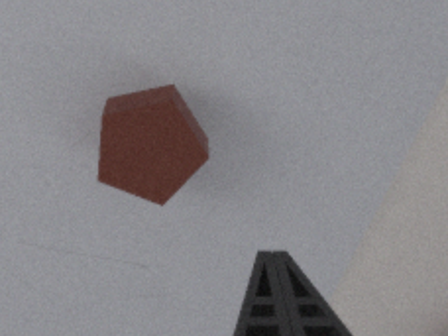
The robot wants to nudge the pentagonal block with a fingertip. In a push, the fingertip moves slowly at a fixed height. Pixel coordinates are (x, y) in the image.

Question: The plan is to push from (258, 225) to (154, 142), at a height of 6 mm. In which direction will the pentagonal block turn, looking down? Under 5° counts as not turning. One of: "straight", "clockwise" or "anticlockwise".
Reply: straight
